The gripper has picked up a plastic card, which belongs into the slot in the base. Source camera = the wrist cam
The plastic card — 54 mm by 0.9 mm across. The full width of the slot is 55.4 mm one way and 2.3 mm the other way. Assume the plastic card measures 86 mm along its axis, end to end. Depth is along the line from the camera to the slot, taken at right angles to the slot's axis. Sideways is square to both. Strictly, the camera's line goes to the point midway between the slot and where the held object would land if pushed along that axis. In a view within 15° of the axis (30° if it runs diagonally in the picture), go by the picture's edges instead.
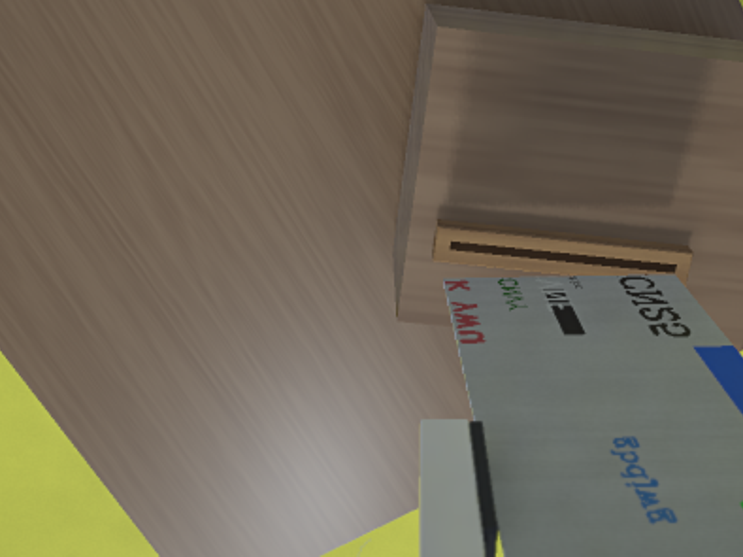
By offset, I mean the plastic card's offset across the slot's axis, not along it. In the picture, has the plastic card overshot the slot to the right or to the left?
It has overshot to the left.
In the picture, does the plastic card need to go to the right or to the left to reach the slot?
It needs to go to the right.
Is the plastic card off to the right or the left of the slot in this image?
The left
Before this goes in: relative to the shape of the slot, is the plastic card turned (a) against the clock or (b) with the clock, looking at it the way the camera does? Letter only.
a
